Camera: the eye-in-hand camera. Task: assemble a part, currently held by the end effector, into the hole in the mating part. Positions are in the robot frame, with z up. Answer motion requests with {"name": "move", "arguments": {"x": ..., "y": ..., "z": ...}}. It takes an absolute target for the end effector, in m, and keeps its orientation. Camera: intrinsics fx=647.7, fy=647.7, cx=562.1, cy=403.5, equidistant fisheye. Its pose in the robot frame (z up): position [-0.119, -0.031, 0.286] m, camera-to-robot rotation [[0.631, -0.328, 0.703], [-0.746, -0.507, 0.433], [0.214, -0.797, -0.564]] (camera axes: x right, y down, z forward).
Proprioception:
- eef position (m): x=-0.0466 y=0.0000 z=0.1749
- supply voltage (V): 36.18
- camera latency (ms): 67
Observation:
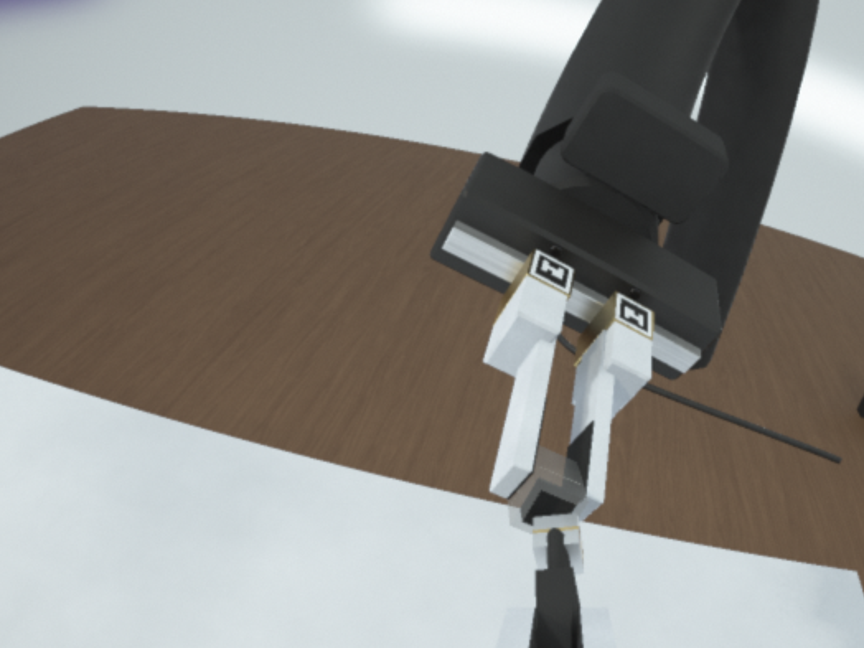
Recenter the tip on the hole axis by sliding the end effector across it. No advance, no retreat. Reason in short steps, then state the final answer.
Now at x=-0.0466 y=0.0000 z=0.1749
Move by x=-0.0006 y=-0.0014 z=-0.0055
x: -0.0466 - 0.0006 = -0.0472
y: 0.0000 - 0.0014 = -0.0014
z: 0.1749 - 0.0055 = 0.1694
Final answer: {"name": "move", "arguments": {"x": -0.0472, "y": -0.0014, "z": 0.1694}}

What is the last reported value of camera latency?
67 ms
